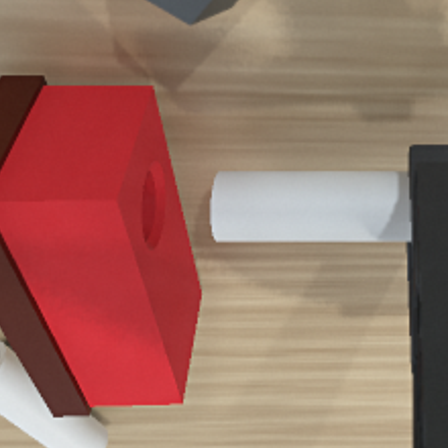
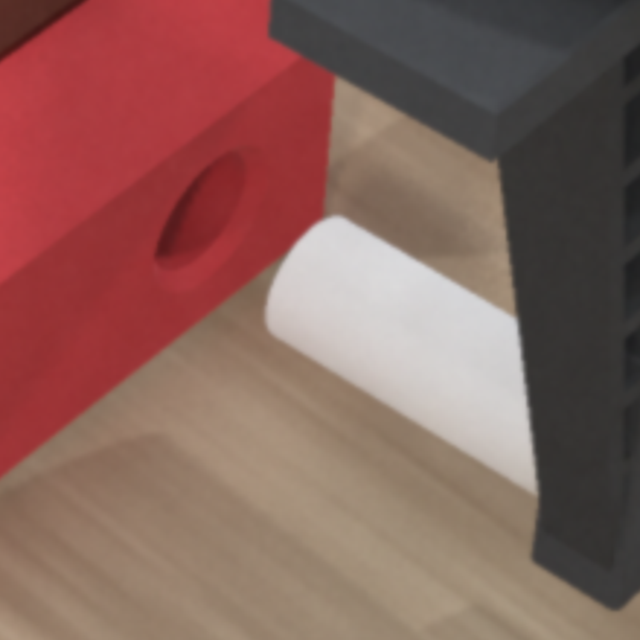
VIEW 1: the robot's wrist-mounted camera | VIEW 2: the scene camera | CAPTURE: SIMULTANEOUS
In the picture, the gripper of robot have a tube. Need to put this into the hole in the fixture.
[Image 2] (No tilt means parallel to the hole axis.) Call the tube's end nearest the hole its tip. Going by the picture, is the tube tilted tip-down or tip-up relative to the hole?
tip-down
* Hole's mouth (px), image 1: (154, 204)
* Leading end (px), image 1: (219, 205)
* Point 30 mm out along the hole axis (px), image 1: (294, 203)
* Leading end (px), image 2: (309, 277)
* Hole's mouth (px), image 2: (211, 219)
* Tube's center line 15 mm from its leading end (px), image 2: (418, 342)
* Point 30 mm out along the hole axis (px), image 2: (420, 361)
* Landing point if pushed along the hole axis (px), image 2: (214, 212)
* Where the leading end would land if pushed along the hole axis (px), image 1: (153, 206)
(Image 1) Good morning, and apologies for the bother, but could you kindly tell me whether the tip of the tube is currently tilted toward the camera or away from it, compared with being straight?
Away
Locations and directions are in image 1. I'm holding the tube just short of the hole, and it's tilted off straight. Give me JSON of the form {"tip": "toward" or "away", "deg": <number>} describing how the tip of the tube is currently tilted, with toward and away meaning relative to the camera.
{"tip": "away", "deg": 3}
